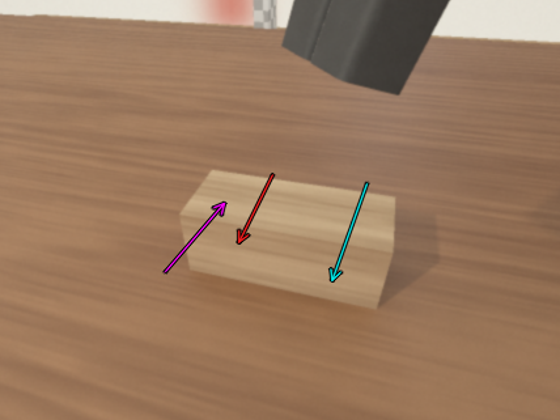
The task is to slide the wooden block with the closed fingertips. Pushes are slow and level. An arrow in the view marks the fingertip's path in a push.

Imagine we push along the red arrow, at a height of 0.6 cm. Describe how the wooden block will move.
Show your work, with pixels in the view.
The push goes from [272, 174] to [239, 242].
In the view, it goes mostly down.
The center of mass is at [288, 234]. Projected to the push's height, it's at [287, 252].
The push's line passes left of the center of mass.
Pushing down, left of the center of mass, turns it counterclockwise.
Answer: It slides, and turns counterclockwise by about 30° (seen from above).
